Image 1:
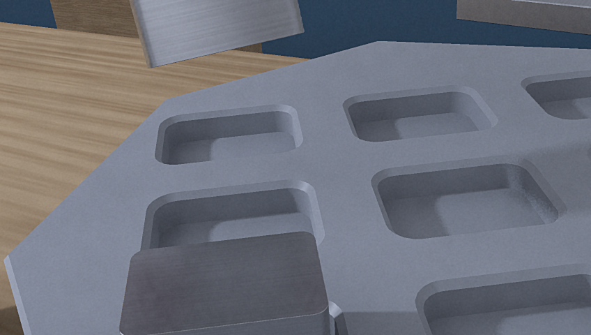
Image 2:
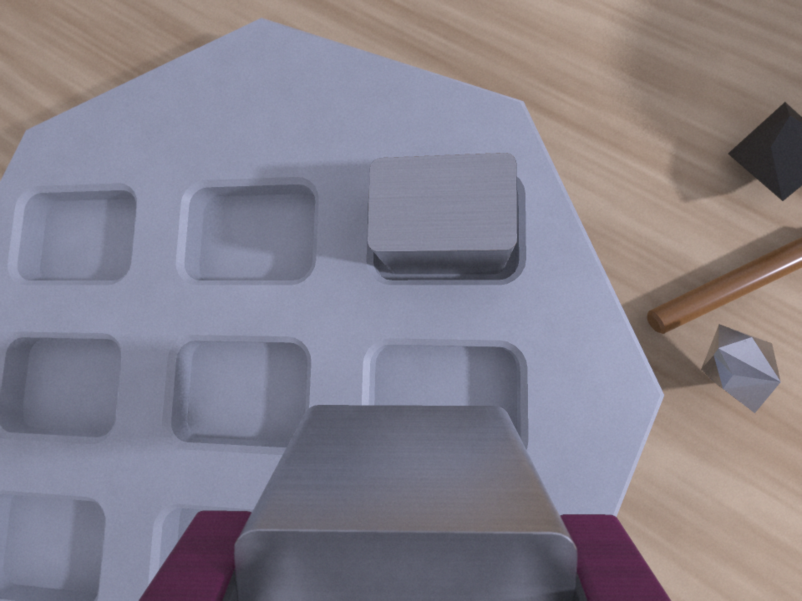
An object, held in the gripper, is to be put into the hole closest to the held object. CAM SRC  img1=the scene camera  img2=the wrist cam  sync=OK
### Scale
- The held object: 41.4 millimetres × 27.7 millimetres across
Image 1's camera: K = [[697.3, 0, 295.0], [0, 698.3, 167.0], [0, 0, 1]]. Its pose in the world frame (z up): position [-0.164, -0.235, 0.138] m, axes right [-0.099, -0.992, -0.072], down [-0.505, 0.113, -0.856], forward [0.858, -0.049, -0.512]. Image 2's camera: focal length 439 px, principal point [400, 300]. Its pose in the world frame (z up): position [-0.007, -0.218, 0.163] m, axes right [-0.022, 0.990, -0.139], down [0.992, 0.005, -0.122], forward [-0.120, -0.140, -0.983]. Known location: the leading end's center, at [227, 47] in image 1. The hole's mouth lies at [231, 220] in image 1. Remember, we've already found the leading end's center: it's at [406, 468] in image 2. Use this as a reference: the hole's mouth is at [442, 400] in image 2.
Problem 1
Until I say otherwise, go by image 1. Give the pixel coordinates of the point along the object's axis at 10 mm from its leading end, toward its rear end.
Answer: [218, 10]
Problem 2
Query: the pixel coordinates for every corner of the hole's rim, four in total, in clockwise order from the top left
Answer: [154, 198], [306, 180], [320, 246], [144, 267]
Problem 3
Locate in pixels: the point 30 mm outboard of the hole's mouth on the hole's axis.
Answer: [219, 131]
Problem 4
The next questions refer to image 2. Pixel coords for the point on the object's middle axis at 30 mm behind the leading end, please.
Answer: [404, 590]
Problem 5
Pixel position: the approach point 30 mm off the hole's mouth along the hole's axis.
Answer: [437, 412]
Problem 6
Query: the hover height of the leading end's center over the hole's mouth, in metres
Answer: 0.051 m
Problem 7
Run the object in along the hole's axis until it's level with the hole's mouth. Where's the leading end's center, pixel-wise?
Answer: [426, 428]
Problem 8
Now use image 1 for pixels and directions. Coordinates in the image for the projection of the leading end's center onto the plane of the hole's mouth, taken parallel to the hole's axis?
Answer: [247, 202]
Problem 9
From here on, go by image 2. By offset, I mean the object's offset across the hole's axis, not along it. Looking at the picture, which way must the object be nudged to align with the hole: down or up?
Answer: Up
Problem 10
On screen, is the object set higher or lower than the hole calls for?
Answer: lower
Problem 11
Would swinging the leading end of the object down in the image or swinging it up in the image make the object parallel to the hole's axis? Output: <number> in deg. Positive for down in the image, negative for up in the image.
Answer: 17.7
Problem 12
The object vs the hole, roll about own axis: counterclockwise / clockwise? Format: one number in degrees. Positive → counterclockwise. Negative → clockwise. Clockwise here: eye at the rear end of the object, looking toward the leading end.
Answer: 0.0
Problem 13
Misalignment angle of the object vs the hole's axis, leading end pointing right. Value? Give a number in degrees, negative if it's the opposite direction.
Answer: -6.6
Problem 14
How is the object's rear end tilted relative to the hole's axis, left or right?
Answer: right
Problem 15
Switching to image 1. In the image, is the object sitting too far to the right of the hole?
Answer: Yes
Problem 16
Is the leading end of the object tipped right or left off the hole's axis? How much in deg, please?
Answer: right, 6.2°
